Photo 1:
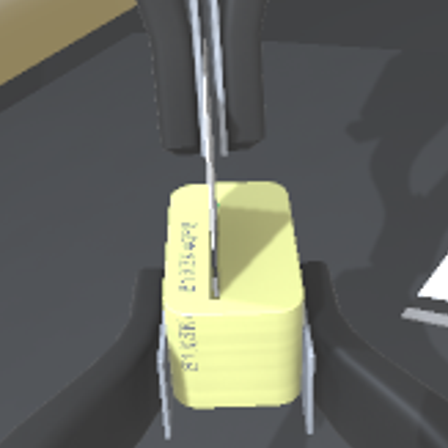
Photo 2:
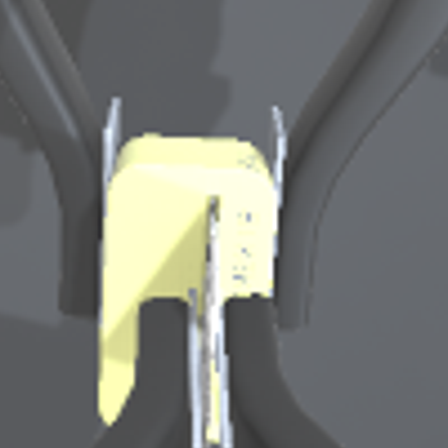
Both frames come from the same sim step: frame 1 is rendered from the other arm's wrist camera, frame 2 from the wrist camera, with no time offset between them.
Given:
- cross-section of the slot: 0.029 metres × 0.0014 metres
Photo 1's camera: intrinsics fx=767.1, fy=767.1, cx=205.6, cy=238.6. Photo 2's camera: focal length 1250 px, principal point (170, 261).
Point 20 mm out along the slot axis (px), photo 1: (208, 149)
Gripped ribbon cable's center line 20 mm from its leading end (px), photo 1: (209, 149)
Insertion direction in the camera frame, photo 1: [0.05, 0.82, 0.57]
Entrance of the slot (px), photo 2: (207, 295)
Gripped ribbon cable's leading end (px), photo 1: (215, 247)
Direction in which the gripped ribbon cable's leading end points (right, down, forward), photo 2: [0.01, -0.28, 0.96]
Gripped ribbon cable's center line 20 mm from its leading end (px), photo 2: (208, 342)
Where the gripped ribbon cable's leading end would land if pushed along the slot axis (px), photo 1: (215, 247)
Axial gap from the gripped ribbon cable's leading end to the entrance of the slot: 0.2 mm

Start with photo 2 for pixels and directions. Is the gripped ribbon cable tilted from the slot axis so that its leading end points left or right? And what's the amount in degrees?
Left, 0.1°
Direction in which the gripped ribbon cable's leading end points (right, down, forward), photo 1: [0.05, 0.82, 0.57]

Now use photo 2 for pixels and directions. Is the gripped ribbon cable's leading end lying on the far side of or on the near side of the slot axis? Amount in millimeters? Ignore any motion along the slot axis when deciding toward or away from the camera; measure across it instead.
Near side, 0.3 mm
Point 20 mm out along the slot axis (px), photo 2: (209, 344)
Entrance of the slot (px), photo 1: (214, 247)
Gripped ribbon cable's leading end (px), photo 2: (206, 294)
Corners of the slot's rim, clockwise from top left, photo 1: (210, 204), (217, 203), (219, 298), (210, 298)
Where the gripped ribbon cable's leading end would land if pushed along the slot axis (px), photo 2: (206, 294)

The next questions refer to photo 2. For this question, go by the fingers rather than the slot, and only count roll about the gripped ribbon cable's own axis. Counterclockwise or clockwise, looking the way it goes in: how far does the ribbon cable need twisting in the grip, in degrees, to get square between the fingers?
counterclockwise, 5.8 degrees

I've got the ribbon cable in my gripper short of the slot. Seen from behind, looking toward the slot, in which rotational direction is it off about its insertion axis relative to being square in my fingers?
Clockwise

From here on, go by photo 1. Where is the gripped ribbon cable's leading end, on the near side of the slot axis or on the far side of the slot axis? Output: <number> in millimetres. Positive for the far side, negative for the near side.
-0.3
